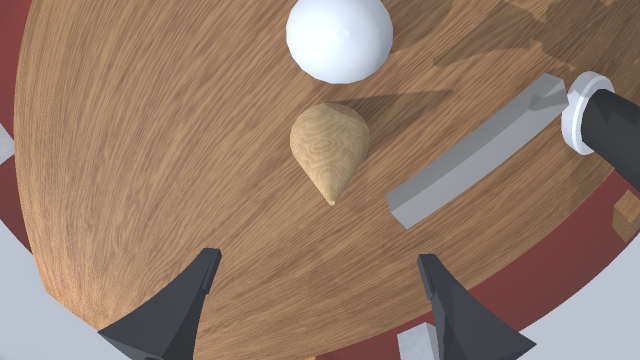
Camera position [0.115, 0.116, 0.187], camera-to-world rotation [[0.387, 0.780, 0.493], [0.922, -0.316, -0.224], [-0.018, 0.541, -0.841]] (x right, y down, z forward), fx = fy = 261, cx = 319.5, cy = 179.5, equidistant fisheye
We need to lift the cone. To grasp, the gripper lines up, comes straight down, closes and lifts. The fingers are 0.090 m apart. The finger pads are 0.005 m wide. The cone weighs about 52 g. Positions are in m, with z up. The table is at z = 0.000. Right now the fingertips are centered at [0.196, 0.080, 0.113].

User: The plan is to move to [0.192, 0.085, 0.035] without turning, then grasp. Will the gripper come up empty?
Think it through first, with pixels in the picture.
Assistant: Open fingertips: [260, 160] and [392, 163]
Their height above the table: 0.035 m
Way in: clear.
The fingers overlap it by 0.044 m from their tips.
Width at the pads: 0.036 m
Once gripped, the pads press on it about 20° from head-on.
Weight: about 52 g
Center of mass: [330, 153], 0.001 m horizontally from the middle of where it's gripped
The pads can hold that.
Answer: No
